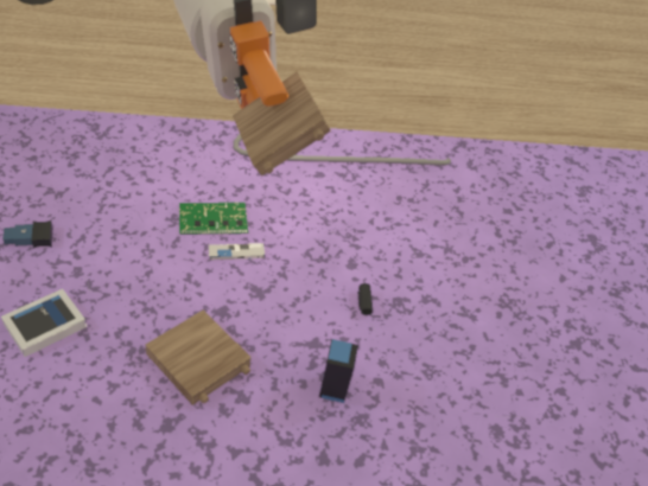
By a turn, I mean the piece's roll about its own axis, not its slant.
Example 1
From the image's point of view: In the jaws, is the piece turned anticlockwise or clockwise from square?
anticlockwise
